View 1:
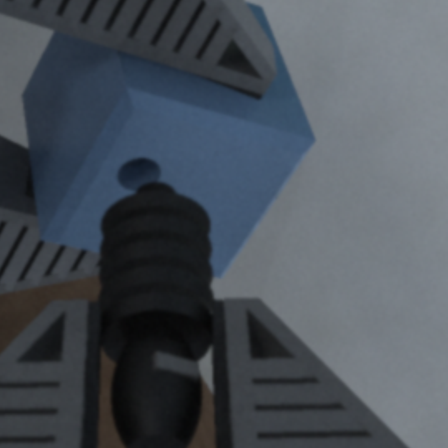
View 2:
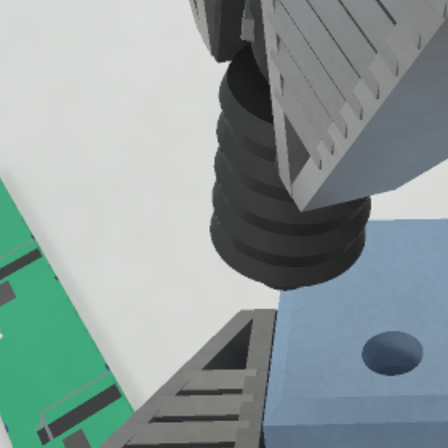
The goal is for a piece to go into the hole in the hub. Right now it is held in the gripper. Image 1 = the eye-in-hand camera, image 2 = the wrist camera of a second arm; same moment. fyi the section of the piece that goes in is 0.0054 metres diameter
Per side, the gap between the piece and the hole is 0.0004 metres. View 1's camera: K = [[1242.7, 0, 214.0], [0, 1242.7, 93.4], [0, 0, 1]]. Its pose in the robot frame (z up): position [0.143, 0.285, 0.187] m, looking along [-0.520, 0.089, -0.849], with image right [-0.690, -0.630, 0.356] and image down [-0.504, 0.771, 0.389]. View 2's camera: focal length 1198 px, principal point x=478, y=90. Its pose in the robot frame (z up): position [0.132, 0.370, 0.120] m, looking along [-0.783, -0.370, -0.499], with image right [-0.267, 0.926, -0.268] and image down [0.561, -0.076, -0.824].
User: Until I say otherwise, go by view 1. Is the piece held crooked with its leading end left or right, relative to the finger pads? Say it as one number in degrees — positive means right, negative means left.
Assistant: 0
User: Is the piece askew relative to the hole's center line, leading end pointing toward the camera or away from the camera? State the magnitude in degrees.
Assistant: Toward, 4 deg
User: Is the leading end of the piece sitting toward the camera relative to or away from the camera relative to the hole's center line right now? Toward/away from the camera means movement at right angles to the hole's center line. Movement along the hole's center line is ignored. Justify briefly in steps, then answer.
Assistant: View 1: leading end at x=155, y=195, hole at x=139, y=174
View 2: leading end at x=283, y=269, hole at x=392, y=352
Let g be the gap along the axis, d the offset away from view 1's camera, and s the offset to the right in view 1
s ≈ 1.5 mm
In view 1 it looks 3.0 mm out along the axis: 0.68 g + 0.73 d = 3.0
In view 2 it looks -9.5 mm across the axis (right is positive): 0.83 d - 0.55 s = -9.5
Solving: g = 15.6 mm, d = -10.5 mm
Answer: Toward
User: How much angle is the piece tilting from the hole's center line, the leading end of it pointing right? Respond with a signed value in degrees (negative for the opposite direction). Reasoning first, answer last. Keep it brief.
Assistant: Leading end at x=155, y=195
30 mm back along its center line: x=156, y=407
If it were straight, that would be at x=201, y=387
The difference has a component of 48.6 px left
At about 9.41 px/mm, that's 48.6 / 9.41 = 5.2 mm
Its back end leans asin(5.2 / 30) = 10° that way, so its leading end points right
Answer: 10
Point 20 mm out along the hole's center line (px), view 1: x=162, y=279
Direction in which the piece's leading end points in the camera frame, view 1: [-0.04, -0.70, 0.71]
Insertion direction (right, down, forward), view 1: [-0.20, -0.62, 0.76]
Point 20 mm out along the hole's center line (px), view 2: x=388, y=194
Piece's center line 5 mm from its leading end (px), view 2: x=288, y=229
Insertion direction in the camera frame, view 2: [-0.02, 0.84, 0.54]
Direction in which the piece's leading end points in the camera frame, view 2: [-0.18, 0.77, 0.61]
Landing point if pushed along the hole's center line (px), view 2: x=295, y=391
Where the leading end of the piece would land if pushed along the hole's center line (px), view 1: x=136, y=116
